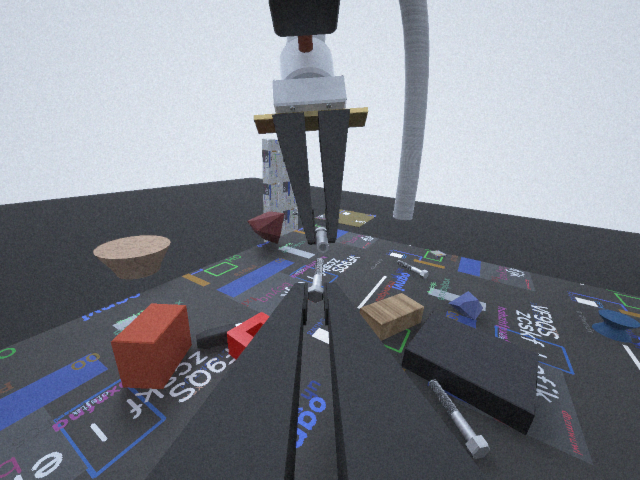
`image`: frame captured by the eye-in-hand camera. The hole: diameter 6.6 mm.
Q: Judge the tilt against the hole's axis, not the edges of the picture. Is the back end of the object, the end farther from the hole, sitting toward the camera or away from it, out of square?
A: Away from it

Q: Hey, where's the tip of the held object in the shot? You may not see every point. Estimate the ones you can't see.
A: (319, 261)

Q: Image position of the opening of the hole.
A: (322, 247)

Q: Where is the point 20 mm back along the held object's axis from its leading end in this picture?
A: (317, 276)

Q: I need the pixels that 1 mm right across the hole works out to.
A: 1.2

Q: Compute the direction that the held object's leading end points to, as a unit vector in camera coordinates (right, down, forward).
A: [0.07, -0.45, 0.89]

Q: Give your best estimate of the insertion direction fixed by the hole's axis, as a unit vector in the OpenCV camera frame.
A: [-0.05, -0.39, 0.92]

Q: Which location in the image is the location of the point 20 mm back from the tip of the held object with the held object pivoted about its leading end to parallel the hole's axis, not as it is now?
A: (321, 274)

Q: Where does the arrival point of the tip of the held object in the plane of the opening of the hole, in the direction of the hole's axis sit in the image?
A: (318, 247)
